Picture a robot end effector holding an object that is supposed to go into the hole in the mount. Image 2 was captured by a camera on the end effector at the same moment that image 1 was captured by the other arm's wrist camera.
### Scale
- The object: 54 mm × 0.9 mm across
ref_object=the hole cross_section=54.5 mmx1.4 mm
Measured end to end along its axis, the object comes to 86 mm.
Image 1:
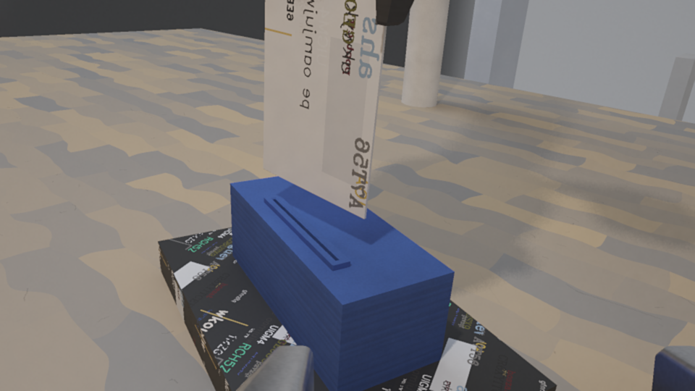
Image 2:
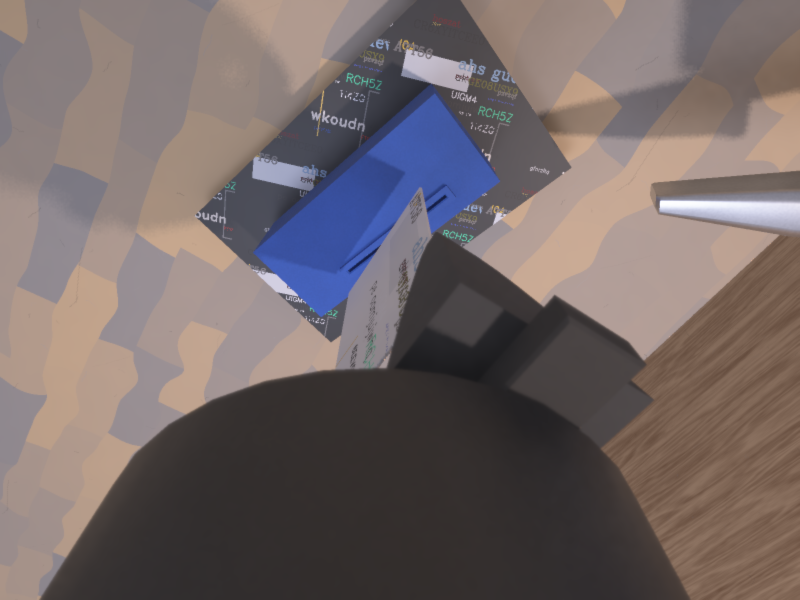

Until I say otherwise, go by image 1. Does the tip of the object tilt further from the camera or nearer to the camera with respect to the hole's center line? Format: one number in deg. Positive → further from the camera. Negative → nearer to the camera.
2
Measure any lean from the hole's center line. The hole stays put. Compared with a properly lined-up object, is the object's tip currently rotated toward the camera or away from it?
The tip is rotated 2° away from the camera.
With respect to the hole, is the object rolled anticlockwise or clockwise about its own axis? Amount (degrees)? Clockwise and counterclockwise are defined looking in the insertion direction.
17° anticlockwise
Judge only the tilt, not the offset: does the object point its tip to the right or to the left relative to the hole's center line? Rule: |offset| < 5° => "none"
none
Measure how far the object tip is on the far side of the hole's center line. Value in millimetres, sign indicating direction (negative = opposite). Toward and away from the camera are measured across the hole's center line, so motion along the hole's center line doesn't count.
3.9
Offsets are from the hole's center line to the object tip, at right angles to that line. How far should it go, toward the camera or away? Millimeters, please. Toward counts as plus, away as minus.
+3.9 mm
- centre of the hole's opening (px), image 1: (302, 225)
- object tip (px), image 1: (310, 191)
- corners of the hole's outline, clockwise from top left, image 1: (273, 199), (276, 198), (338, 257), (334, 258)
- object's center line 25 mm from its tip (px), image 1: (313, 127)
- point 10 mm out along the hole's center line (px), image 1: (302, 201)
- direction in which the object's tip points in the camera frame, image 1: [-0.08, 0.90, 0.43]
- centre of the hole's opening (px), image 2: (395, 235)
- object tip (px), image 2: (383, 243)
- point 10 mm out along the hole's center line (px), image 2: (394, 245)
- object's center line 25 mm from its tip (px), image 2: (382, 268)
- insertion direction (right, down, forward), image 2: [0.02, -0.49, 0.87]
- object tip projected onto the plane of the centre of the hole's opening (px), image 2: (384, 232)
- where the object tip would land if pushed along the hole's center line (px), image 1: (309, 221)
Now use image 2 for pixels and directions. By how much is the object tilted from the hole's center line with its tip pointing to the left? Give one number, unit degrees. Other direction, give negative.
2
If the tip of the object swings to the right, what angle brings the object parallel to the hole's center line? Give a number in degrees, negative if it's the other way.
2
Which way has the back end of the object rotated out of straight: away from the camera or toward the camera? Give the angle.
Toward the camera, 2°
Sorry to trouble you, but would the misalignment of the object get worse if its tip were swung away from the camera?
Yes
